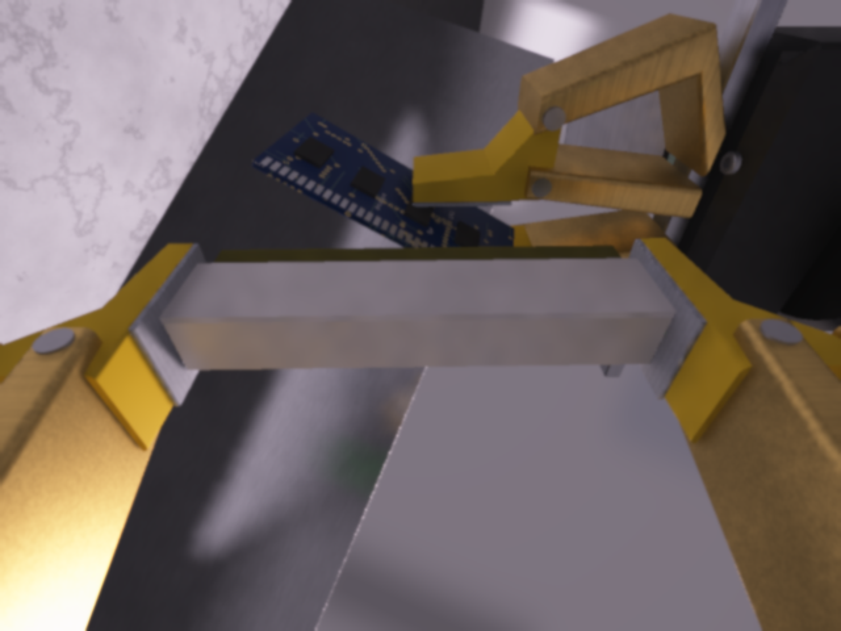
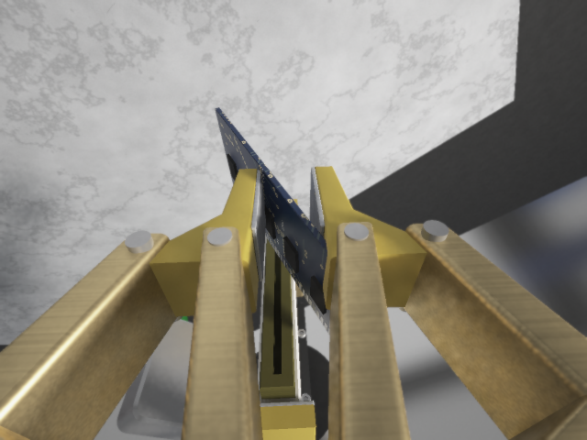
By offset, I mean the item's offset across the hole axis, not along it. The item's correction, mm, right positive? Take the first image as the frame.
2.7 mm
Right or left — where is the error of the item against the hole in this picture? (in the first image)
Left
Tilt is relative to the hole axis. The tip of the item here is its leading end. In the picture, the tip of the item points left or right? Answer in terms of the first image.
left
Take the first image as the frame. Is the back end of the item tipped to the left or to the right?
right
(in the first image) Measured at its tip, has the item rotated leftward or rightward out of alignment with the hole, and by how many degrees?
Leftward, 10°
